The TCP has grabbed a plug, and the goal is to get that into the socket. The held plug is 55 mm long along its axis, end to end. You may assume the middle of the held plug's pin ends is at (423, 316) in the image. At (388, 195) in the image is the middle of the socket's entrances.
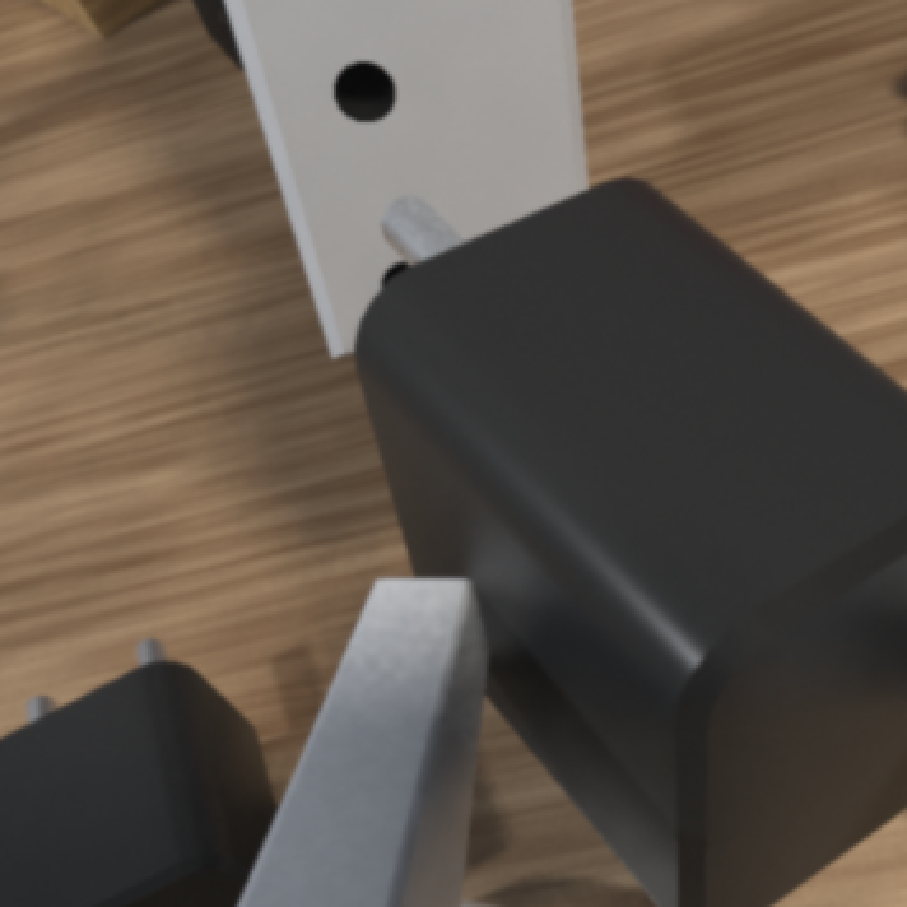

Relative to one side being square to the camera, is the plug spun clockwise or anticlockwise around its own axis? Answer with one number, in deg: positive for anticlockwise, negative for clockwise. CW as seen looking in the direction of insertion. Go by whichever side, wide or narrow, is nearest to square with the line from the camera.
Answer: -27

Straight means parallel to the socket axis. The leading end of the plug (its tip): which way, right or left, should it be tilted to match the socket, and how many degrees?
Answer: Right, 20°

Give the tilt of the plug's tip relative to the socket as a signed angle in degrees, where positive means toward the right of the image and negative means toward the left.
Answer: -20°

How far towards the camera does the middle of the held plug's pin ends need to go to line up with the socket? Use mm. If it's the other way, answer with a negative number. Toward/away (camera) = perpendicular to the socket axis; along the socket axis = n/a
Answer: 2.3

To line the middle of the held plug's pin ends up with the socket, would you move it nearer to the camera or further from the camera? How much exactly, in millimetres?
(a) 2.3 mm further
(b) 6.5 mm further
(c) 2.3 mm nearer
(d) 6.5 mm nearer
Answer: c

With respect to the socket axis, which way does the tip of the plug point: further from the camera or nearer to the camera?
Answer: nearer

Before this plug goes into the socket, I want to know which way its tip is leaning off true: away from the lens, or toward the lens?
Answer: Toward the lens

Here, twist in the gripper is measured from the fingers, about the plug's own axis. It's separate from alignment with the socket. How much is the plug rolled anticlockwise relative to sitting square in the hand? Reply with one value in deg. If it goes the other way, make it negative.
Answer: -1
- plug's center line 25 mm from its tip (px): (590, 486)
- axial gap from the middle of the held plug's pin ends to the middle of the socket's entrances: 15.1 mm
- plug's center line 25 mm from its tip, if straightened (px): (485, 518)
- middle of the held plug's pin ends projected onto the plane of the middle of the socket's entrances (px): (393, 217)
